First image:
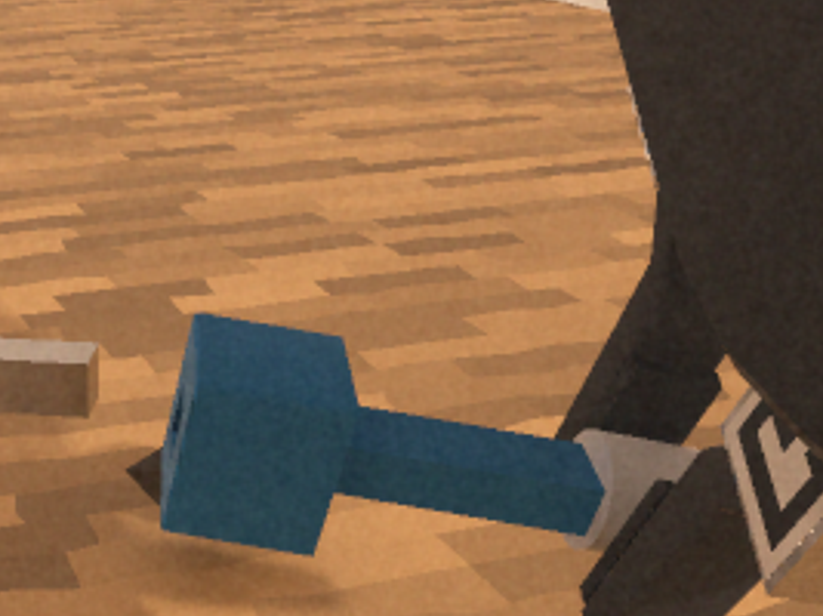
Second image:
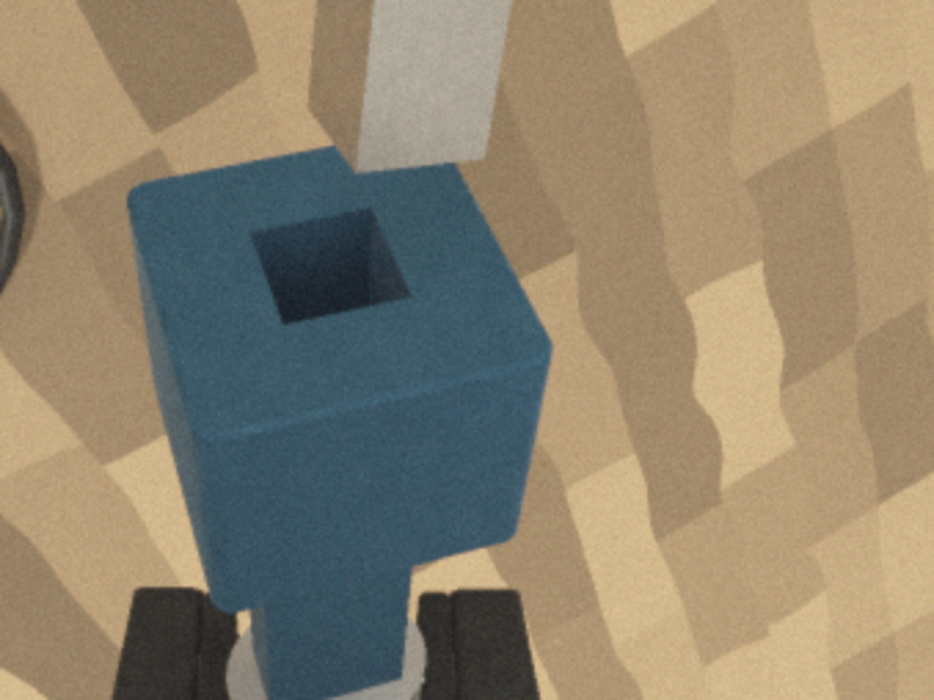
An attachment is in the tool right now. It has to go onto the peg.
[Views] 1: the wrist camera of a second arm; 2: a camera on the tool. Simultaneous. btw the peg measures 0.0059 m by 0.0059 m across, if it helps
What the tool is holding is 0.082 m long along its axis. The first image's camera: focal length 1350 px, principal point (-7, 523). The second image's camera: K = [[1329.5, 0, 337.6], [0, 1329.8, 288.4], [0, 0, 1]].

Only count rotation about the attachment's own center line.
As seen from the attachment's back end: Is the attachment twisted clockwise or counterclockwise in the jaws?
Clockwise

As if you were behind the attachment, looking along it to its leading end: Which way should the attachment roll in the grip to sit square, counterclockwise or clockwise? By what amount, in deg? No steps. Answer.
17° counterclockwise

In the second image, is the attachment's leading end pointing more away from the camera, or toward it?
Toward
